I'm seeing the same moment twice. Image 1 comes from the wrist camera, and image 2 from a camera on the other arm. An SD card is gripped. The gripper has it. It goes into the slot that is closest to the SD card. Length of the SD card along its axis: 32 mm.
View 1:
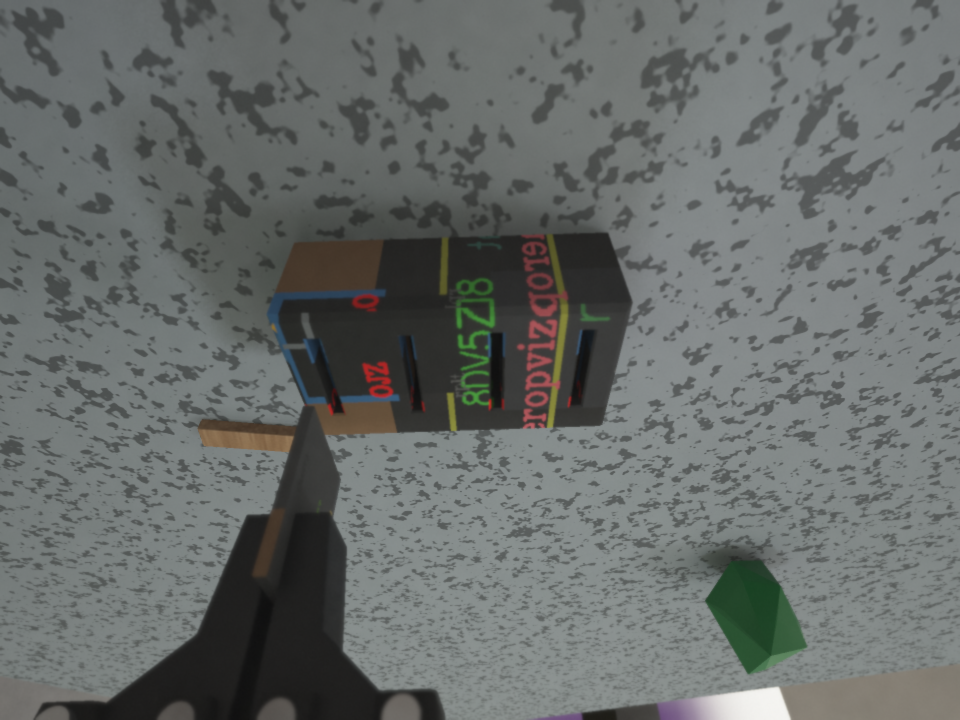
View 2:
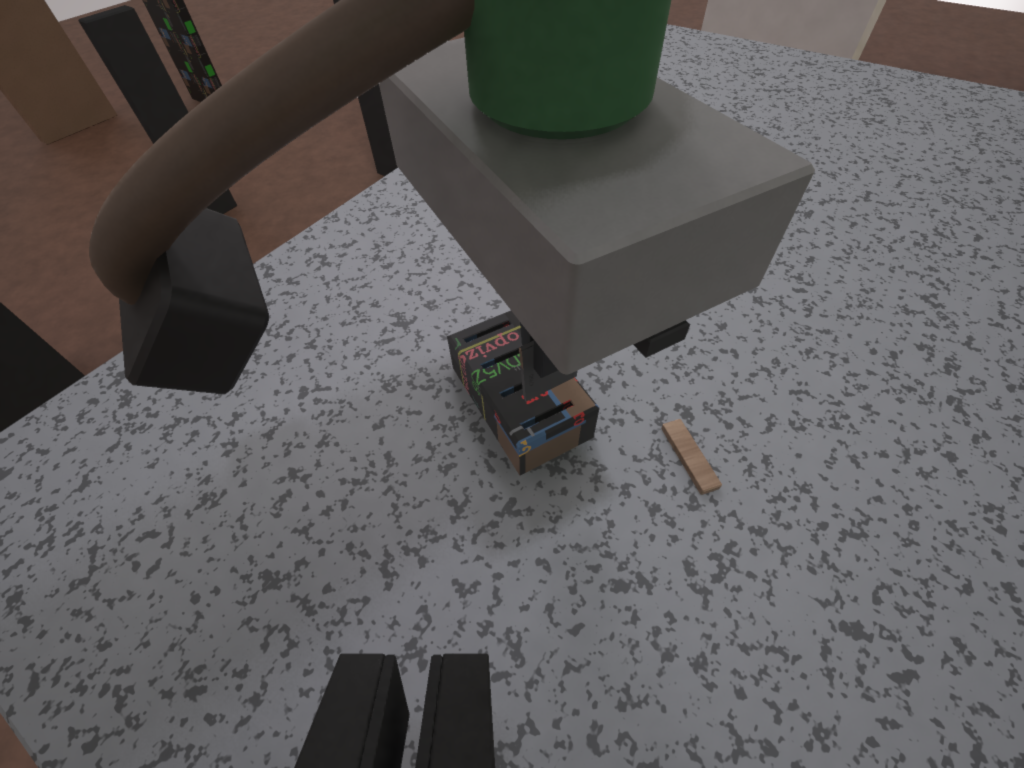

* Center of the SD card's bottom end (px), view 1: [323, 444]
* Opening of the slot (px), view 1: [326, 380]
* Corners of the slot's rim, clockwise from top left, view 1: [305, 340], [318, 339], [344, 414], [332, 414]
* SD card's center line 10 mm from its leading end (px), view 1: [313, 488]
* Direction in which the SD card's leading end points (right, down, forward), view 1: [-0.02, -0.69, 0.73]
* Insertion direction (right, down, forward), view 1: [-0.03, -0.72, 0.69]
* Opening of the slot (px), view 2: [547, 414]
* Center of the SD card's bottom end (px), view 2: [550, 387]
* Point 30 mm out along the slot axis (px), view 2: [550, 369]
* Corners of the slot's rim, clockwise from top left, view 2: [521, 424], [570, 400], [573, 404], [524, 428]
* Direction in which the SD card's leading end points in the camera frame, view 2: [0.06, 0.58, 0.81]
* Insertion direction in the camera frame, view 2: [0.02, 0.61, 0.79]
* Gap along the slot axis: 16 mm
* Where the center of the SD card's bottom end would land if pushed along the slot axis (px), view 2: [549, 409]
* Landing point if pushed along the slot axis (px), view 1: [336, 385]

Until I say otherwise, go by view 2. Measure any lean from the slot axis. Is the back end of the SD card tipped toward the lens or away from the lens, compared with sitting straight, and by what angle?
Toward the lens, 2°

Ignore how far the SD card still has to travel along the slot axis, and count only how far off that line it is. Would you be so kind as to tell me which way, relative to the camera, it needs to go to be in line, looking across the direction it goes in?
Toward the camera

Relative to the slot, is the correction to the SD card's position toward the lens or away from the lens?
Toward the lens

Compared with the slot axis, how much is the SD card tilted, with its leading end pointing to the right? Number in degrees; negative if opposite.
+2

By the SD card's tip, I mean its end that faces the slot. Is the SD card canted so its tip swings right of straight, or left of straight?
Right
